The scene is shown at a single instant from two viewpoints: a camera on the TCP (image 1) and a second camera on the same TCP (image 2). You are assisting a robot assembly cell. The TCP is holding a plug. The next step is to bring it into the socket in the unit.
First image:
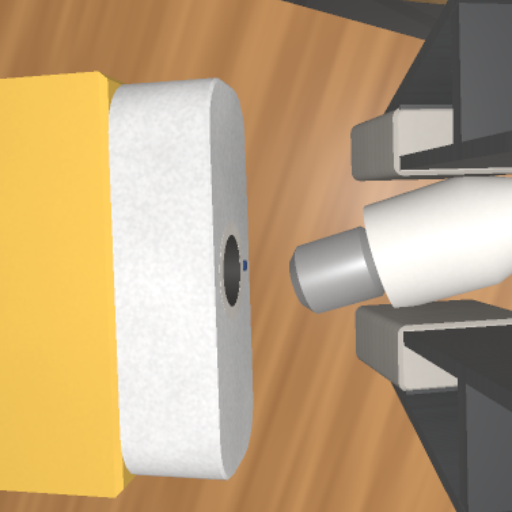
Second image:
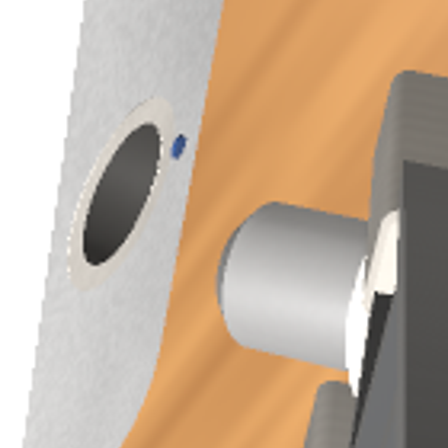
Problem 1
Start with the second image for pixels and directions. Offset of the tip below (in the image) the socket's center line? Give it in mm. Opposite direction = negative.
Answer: 1.7

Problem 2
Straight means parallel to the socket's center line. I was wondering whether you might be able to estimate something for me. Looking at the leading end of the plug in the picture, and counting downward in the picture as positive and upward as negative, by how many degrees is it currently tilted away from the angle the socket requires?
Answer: +9°

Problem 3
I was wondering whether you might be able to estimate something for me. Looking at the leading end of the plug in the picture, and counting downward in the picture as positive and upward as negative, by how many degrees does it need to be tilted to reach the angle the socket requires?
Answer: -9°

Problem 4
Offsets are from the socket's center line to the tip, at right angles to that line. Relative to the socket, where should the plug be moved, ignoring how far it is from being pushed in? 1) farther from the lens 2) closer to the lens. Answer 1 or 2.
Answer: 2

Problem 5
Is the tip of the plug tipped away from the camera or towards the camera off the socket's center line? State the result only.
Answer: away
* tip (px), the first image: [298, 282]
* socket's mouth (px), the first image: [232, 270]
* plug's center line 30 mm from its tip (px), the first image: [486, 226]
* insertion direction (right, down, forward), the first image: [-0.98, 0.02, 0.21]
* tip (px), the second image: [244, 270]
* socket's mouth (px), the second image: [122, 194]
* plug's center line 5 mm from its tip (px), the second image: [300, 283]
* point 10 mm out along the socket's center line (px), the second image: [237, 243]
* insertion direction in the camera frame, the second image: [-0.91, -0.38, 0.18]
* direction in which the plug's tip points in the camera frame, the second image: [-0.89, -0.19, 0.41]
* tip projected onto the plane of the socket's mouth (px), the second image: [118, 215]
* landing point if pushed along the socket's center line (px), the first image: [232, 282]
